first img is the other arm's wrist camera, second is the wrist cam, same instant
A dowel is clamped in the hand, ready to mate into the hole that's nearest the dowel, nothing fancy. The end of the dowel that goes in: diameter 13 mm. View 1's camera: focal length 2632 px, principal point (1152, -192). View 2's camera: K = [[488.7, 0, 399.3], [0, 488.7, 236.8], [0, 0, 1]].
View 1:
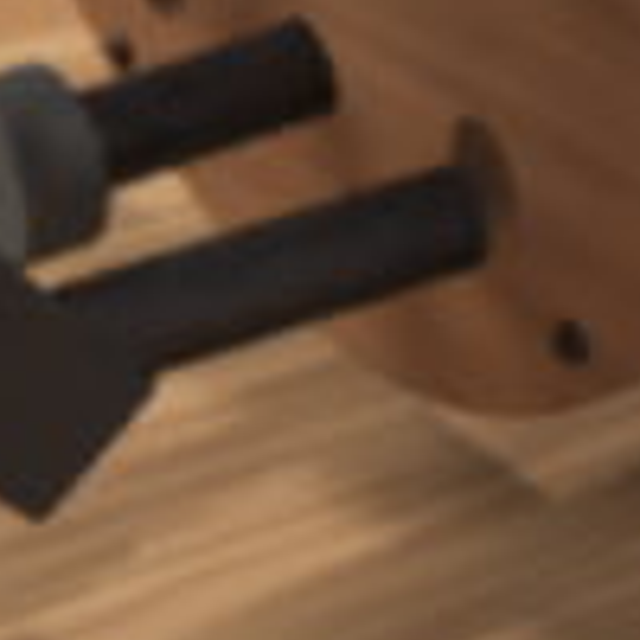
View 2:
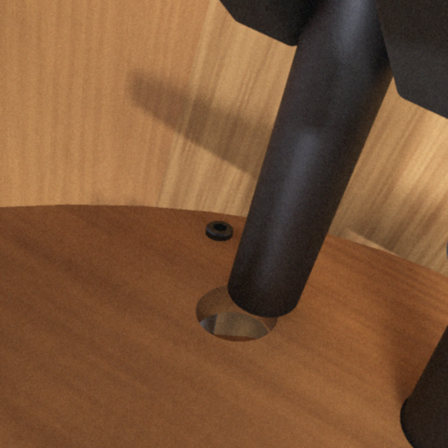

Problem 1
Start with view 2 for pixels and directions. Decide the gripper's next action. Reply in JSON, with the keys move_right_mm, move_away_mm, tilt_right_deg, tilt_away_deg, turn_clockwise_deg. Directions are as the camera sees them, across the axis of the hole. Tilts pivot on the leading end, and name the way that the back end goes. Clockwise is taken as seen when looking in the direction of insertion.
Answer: {"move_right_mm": -3.6, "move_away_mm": -4.1, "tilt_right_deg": -4, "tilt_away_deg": 3, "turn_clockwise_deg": 0}
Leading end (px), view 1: (462, 215)
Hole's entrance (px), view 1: (483, 172)
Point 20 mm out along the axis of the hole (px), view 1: (328, 232)
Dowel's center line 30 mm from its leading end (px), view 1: (212, 296)
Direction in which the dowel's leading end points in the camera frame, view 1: [0.75, -0.20, 0.62]
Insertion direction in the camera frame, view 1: [0.69, -0.24, 0.68]
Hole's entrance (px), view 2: (238, 311)
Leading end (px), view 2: (264, 289)
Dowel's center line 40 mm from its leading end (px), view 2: (335, 90)
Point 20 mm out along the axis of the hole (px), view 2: (257, 219)
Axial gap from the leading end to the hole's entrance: 2.4 mm
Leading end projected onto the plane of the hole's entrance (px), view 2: (262, 299)
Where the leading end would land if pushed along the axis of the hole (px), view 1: (480, 208)
